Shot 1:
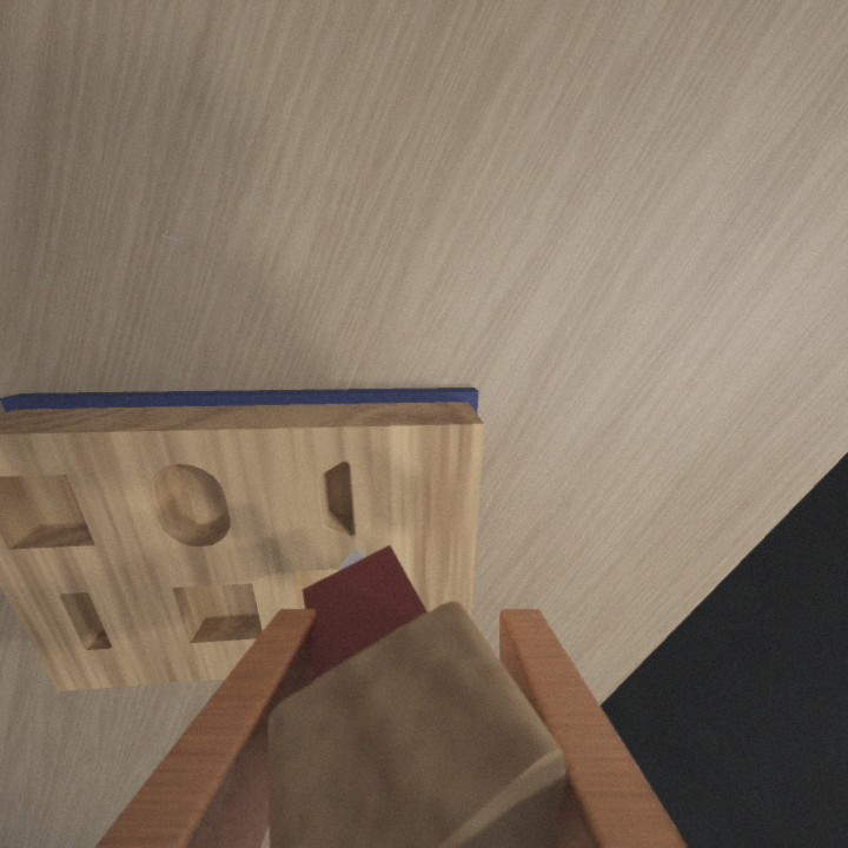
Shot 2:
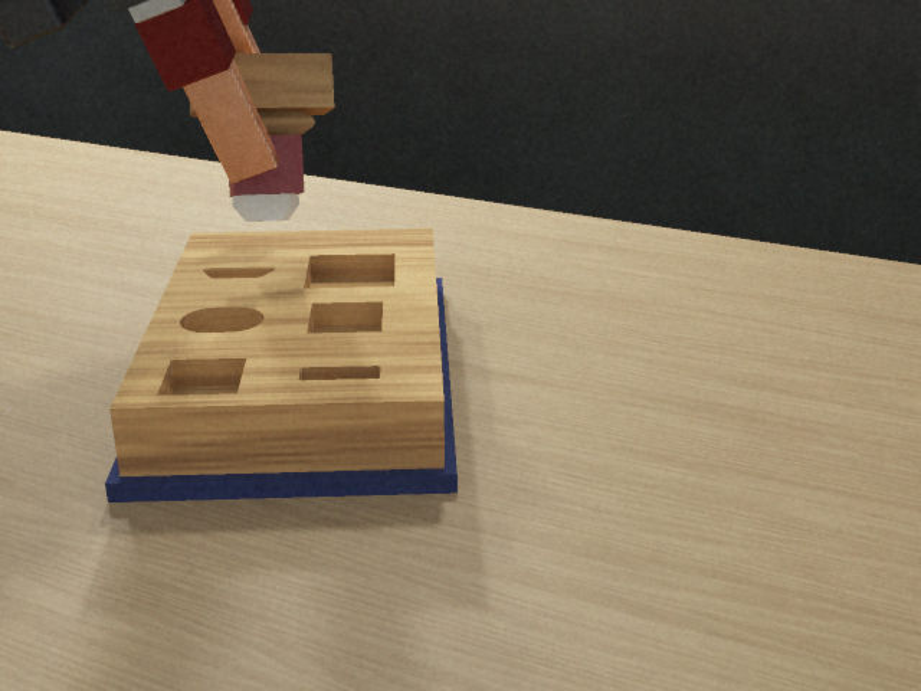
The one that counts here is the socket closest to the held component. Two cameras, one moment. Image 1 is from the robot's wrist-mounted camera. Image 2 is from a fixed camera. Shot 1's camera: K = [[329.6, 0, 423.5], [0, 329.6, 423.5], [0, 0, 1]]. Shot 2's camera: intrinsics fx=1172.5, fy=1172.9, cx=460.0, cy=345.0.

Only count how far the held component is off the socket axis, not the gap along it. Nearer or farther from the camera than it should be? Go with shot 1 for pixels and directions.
farther
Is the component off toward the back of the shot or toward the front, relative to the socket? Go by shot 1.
Toward the back
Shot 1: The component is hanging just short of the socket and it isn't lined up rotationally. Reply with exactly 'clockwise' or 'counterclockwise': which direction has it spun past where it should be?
counterclockwise
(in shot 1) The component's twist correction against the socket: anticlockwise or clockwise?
The twist correction is clockwise.
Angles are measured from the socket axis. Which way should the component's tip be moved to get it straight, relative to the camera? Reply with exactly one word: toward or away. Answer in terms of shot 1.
toward
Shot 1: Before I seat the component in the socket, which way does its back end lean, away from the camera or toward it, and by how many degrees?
Toward the camera, by 6.8 degrees.
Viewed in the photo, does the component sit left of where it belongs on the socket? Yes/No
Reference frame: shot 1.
No
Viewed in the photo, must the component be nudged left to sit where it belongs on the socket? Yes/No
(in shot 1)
Yes
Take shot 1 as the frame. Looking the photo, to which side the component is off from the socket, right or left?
Right
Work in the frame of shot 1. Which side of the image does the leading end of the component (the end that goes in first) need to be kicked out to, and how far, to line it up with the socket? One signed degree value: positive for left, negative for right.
-19.4°
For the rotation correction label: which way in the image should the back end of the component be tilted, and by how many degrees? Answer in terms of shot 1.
Left, 19.4°
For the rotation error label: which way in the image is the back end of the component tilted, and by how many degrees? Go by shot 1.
Right, 19.4°
